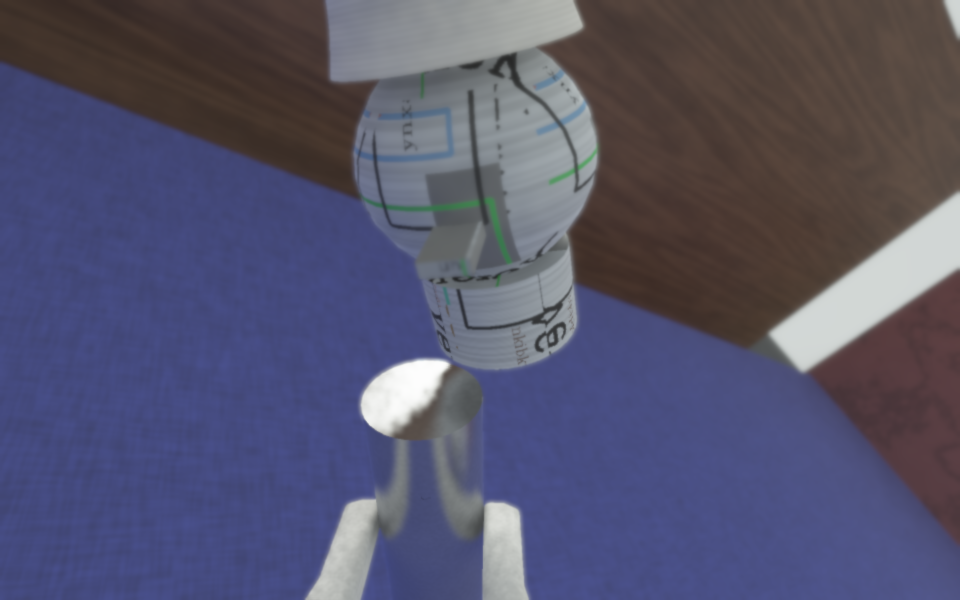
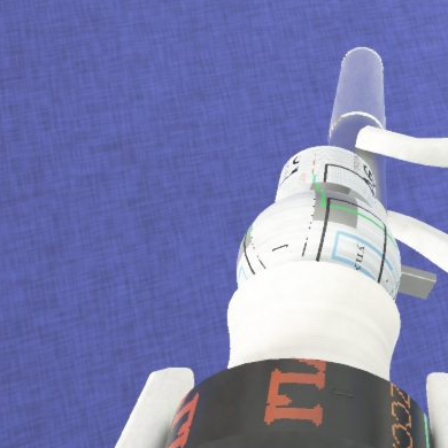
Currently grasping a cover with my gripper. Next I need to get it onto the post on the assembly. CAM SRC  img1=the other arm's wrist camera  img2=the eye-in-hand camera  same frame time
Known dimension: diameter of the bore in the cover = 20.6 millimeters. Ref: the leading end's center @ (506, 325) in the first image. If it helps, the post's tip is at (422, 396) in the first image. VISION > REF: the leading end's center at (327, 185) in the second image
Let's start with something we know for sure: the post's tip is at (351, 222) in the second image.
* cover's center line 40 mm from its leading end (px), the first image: (461, 85)
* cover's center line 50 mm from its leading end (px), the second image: (311, 349)
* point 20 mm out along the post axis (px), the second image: (348, 263)
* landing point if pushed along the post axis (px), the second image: (329, 170)
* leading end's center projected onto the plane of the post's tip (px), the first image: (505, 365)

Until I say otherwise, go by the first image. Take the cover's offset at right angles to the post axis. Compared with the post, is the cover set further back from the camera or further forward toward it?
Further back

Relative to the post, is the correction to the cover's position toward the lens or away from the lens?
Toward the lens

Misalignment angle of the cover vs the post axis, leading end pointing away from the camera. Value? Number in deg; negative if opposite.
2

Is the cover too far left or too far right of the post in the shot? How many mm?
Right, 14.8 mm

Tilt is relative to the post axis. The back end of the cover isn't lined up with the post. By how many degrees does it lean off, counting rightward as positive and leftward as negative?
-10°

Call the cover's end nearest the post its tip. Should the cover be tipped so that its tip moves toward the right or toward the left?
Its tip should move toward the left.

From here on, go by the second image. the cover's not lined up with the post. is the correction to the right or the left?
to the right

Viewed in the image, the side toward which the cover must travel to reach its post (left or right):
Right
